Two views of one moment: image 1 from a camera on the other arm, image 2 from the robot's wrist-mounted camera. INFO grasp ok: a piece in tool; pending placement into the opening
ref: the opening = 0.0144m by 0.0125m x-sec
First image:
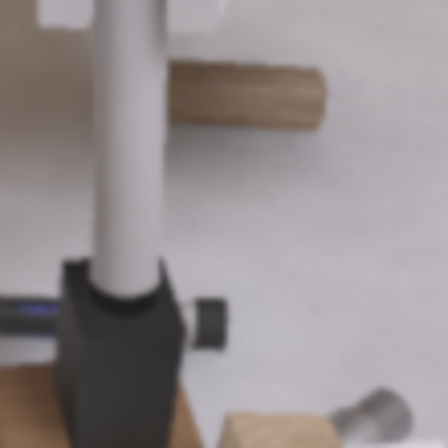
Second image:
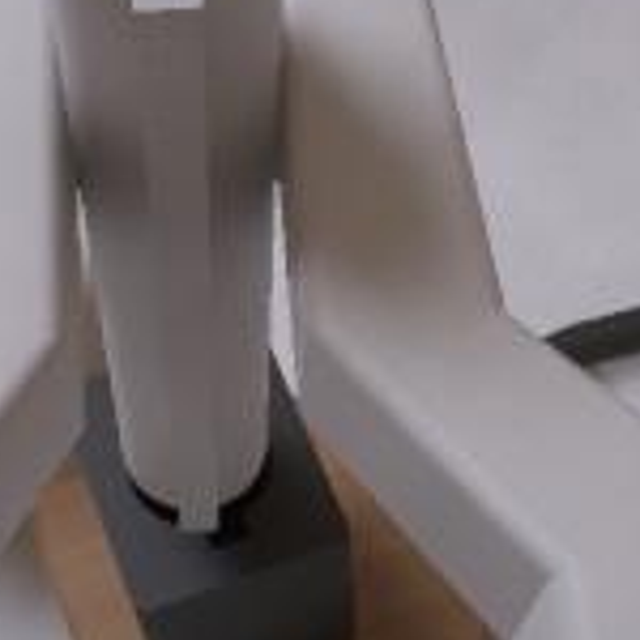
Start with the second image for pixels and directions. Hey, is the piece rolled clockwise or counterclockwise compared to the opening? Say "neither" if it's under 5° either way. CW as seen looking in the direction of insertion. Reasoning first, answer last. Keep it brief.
Across its lower end, its midline runs from (122, 446) to (265, 437)
Matched to the opening, that would run from (126, 464) to (260, 419)
So it's rolled about 16° clockwise
=> Clockwise
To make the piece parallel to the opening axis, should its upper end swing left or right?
Left
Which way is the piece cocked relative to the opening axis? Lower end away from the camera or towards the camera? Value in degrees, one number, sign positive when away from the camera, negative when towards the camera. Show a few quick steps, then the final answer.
Lower end at (194, 442)
50 mm back along its center line: (178, 185)
If it were straight, that would be at (119, 112)
The difference has a component of 80.2 px towards the camera
At about 13.22 px/mm, that's 80.2 / 13.22 = 6.1 mm
Its upper end leans asin(6.1 / 50) = 7° that way, so its lower end points away from the camera
=> 7
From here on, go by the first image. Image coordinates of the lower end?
(125, 276)
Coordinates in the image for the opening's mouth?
(123, 294)
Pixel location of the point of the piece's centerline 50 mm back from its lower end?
(131, 16)
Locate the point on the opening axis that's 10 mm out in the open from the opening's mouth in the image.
(127, 251)
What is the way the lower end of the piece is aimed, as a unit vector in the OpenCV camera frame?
[0.01, 0.86, 0.52]
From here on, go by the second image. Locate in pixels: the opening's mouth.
(199, 462)
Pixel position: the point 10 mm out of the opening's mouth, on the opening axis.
(188, 413)
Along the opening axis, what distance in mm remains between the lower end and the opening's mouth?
4.2 mm
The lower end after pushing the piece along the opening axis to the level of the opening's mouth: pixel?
(198, 462)
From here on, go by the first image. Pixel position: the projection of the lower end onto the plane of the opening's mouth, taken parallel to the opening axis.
(123, 295)
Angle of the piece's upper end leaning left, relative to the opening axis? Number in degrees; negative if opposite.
4
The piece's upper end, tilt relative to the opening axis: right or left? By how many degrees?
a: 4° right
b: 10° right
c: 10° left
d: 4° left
d
